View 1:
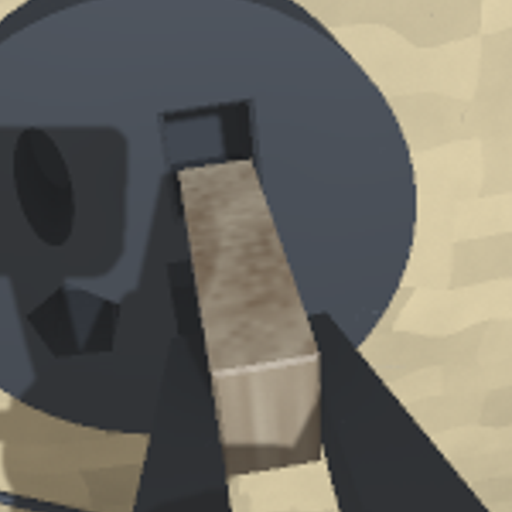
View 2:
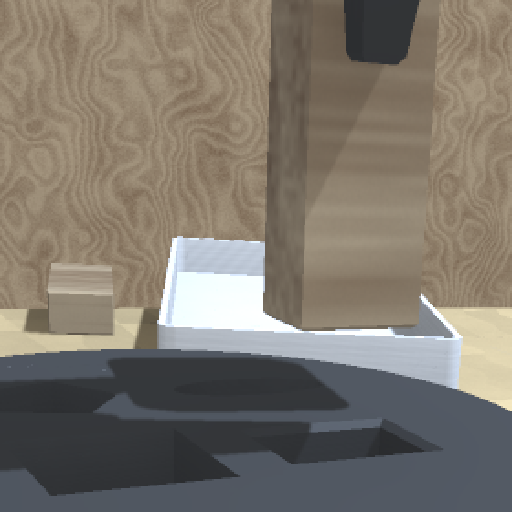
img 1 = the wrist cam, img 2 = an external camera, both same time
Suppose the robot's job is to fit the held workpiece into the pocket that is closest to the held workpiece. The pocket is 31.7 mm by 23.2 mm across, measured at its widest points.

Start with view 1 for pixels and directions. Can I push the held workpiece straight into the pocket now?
Yes. It's lined up and straight, so guide it straight in.

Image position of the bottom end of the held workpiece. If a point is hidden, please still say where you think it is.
(220, 210)

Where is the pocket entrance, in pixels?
(213, 163)

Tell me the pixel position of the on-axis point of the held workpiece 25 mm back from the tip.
(233, 265)

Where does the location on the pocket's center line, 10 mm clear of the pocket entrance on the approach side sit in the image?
(217, 180)

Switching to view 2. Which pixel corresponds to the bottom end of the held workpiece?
(340, 321)

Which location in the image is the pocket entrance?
(341, 439)

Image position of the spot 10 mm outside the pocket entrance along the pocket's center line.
(343, 392)

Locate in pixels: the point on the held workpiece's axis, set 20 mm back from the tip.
(345, 220)

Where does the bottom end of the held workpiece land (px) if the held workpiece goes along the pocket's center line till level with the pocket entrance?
(334, 438)

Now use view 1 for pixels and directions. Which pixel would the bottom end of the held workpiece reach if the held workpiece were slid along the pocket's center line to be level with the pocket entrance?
(209, 167)
